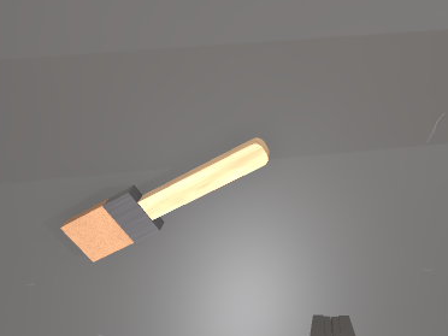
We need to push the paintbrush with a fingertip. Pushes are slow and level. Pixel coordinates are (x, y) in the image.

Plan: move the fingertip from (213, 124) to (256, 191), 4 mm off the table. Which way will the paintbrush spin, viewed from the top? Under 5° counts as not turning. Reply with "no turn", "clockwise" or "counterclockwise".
clockwise
